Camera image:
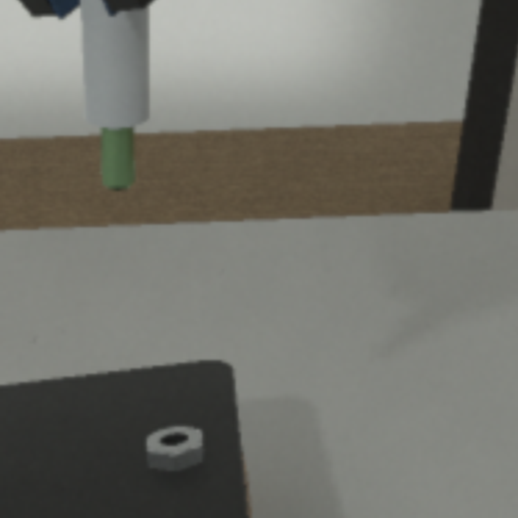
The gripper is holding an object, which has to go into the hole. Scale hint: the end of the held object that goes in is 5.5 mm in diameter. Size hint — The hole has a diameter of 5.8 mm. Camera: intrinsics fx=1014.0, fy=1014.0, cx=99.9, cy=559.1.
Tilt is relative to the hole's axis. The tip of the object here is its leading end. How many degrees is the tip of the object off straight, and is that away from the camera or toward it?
10°, away from the camera

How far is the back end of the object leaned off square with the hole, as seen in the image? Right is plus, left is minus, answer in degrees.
7°

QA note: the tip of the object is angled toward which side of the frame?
Left

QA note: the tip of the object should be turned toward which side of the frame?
Right

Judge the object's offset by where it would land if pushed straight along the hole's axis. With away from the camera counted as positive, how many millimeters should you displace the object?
6.9 mm

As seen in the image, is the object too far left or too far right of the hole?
Too far left

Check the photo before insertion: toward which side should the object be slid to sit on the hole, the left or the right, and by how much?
The right, 3.6 mm

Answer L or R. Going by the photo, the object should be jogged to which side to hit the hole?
R
